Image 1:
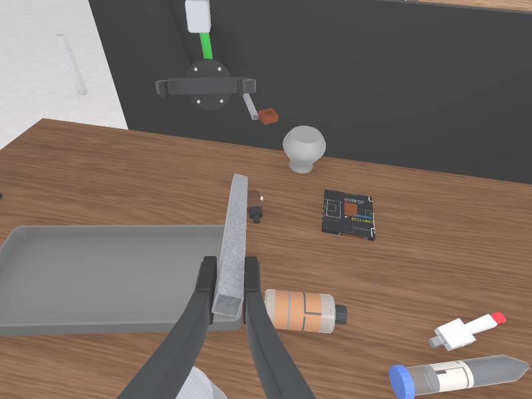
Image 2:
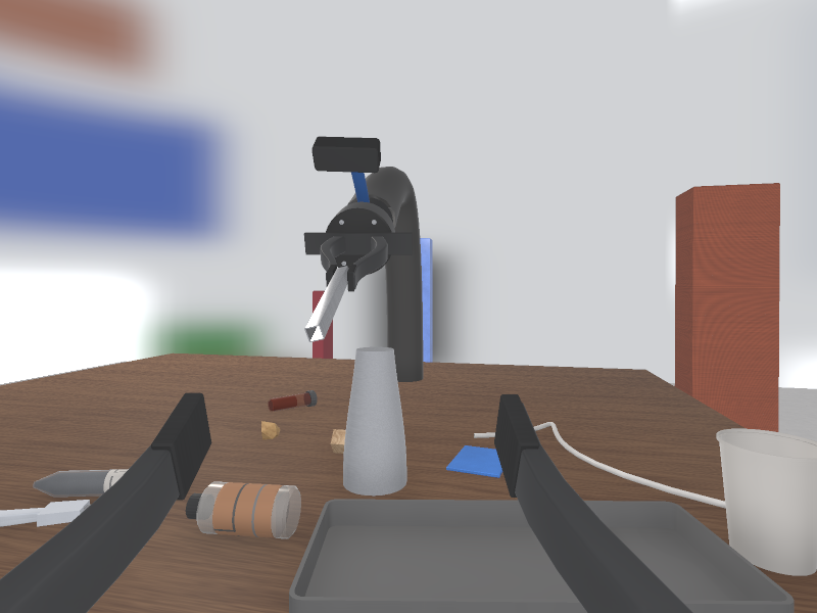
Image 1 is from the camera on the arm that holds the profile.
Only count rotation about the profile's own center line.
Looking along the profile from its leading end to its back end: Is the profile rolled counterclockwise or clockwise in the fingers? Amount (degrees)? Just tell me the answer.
Counterclockwise, 14°

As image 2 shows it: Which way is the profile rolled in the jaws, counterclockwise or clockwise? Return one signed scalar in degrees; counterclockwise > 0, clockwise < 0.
+14
